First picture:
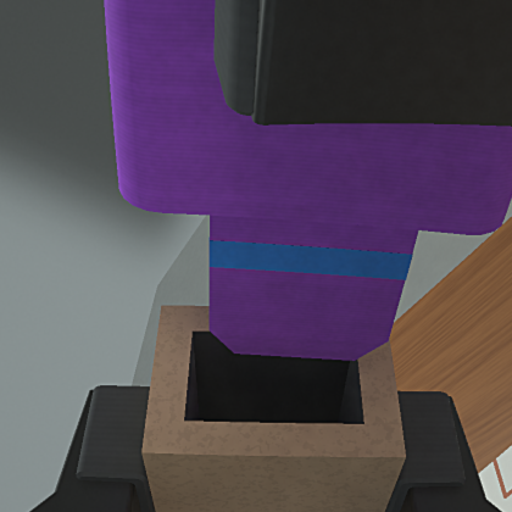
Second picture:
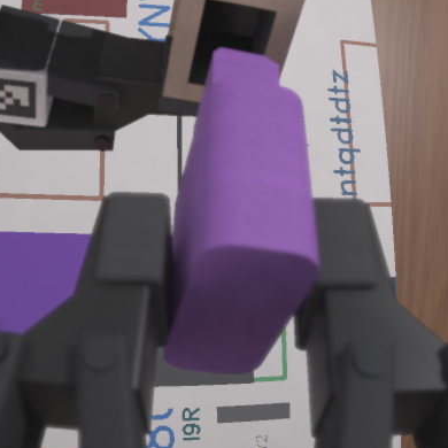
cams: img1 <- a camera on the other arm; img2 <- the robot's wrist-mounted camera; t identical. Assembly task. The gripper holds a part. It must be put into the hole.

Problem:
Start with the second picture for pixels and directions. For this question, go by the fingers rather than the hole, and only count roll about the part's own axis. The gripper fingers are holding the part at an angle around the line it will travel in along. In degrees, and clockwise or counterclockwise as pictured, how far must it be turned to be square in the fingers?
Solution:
11 degrees, counterclockwise

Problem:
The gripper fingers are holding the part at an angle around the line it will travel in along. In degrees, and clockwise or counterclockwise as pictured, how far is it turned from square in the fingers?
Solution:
11 degrees, clockwise

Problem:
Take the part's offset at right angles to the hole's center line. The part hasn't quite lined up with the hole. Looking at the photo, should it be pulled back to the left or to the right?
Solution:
It should be pulled back to the left.

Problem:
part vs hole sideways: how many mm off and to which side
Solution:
1.1 mm, right

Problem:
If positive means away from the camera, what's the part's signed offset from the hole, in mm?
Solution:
+2.6 mm

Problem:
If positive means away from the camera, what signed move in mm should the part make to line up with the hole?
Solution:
-2.6 mm

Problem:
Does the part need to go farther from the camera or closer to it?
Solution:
Closer to the camera, by 2.6 mm.

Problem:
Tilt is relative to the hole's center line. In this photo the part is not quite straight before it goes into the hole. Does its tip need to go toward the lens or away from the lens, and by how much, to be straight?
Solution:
Away from the lens, 2°

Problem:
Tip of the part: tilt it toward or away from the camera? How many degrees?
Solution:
Away, 2°
